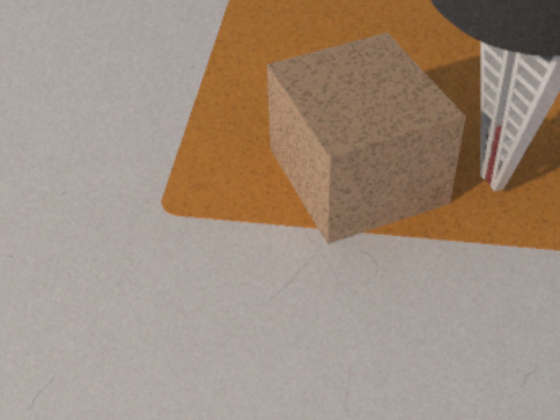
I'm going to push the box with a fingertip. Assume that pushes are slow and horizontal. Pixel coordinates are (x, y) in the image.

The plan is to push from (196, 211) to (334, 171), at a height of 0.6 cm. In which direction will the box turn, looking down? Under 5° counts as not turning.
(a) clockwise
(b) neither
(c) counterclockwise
b

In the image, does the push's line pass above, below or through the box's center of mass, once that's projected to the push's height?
Through it

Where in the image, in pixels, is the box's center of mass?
(358, 134)
